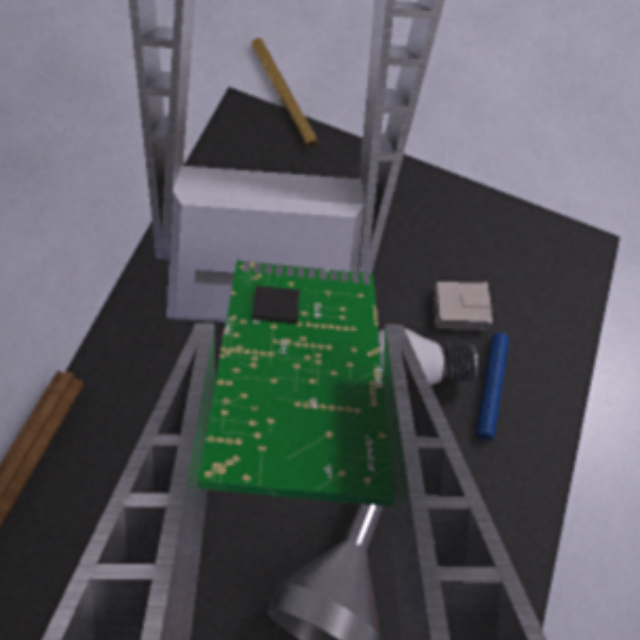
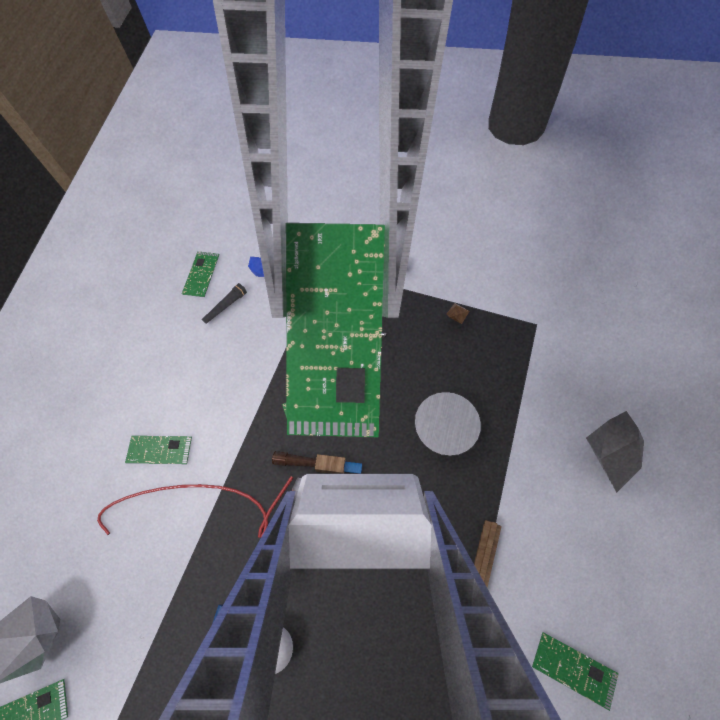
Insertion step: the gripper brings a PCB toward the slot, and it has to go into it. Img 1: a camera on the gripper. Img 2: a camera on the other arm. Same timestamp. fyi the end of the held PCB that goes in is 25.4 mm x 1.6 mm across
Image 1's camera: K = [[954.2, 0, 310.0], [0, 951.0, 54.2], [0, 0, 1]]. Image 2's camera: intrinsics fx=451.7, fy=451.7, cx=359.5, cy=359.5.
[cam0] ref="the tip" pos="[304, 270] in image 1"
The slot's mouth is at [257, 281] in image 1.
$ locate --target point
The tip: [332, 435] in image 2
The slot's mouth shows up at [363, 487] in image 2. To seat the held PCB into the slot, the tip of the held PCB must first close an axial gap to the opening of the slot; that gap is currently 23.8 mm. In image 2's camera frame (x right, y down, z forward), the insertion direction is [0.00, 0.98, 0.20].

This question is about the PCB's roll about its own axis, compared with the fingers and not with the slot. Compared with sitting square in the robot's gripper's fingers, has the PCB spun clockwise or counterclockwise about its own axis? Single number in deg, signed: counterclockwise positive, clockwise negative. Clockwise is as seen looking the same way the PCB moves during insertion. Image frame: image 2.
-5

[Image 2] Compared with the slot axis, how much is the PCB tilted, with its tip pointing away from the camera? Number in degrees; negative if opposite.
-2

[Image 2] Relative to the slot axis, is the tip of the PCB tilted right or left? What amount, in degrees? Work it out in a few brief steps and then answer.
Tip at [332, 435]
50 mm back along its center line: [335, 250]
If it were straight, that would be at [330, 250]
The difference has a component of 4.3 px right
At about 3.88 px/mm, that's 4.3 / 3.88 = 1.1 mm
Its rear end leans asin(1.1 / 50) = 1° that way, so its tip points left
=> 1° left

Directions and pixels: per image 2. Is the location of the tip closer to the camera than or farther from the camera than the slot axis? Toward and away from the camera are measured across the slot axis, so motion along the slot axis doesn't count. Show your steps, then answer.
Image 2: tip at [332, 435], slot at [363, 487]
Image 1: tip at [304, 270], slot at [257, 281]
Let g be the gap along the axis, d the offset away from image 2's camera, and s the offset to the right in image 2
s ≈ -9.0 mm
In image 2 it looks 13.9 mm out along the axis: 0.89 g + 0.46 d + 0.02 s = 13.9
In image 1 it looks -2.6 mm out along the axis: 0.48 g + 0.88 d + 0.03 s = -2.6
Solving: g = 23.9 mm, d = -15.7 mm
=> Closer
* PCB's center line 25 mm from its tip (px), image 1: [301, 349]
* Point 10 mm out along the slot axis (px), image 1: [255, 305]
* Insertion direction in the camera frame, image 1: [-0.01, -0.26, 0.96]
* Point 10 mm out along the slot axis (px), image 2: [363, 458]
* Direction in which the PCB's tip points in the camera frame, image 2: [-0.02, 0.99, 0.17]
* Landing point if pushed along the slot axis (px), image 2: [333, 513]
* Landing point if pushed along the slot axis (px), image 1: [304, 215]
